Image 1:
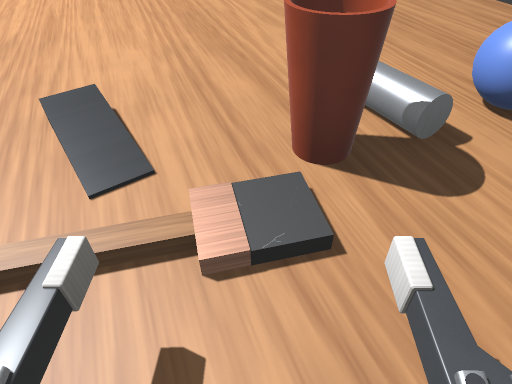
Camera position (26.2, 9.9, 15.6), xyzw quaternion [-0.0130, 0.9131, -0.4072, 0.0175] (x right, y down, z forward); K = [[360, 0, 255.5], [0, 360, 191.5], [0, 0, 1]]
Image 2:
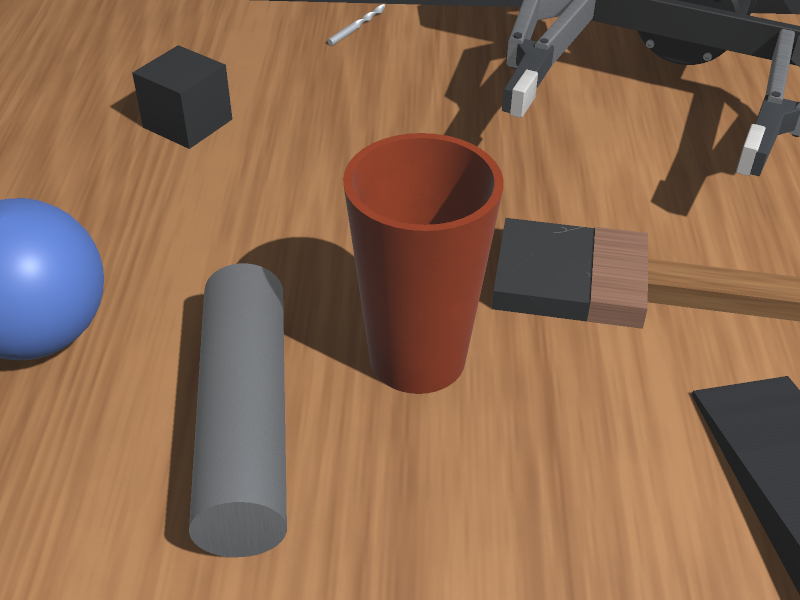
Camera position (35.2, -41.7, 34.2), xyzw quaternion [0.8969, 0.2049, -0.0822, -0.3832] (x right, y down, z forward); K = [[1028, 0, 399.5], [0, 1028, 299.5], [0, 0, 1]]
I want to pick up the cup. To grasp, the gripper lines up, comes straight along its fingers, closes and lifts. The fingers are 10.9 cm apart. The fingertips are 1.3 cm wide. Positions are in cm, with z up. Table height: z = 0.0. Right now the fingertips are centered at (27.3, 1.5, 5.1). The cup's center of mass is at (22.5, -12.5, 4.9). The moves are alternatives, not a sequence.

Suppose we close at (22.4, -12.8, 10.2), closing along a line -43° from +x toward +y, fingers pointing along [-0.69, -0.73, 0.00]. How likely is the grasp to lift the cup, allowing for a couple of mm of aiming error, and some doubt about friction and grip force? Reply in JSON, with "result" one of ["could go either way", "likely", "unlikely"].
{"result": "likely"}

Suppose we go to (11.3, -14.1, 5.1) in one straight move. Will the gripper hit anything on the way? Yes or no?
Yes

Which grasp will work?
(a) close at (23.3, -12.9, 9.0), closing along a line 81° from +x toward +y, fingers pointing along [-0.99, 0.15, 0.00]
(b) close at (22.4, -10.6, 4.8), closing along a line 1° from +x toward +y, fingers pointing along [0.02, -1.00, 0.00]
(a)

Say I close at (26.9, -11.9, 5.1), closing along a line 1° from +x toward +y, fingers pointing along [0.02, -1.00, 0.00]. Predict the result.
A finger hits the cup on the way in.

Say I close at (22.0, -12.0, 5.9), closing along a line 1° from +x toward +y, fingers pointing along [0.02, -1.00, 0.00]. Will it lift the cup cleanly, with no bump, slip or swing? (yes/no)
yes

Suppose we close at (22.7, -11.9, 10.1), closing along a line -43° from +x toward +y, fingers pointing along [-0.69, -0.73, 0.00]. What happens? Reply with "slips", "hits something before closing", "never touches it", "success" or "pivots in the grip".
success

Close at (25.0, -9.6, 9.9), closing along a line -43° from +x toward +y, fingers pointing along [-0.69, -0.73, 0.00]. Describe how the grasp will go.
The fingers miss it, and close on air.

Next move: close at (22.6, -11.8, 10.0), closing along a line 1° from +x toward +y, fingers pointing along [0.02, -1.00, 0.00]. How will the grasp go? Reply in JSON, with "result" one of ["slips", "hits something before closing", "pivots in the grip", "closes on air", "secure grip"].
{"result": "secure grip"}

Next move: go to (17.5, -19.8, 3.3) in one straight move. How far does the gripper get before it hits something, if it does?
About 16.3 cm

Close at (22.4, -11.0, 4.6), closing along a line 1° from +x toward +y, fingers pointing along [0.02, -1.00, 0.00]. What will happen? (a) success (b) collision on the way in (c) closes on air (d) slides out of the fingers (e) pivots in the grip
d
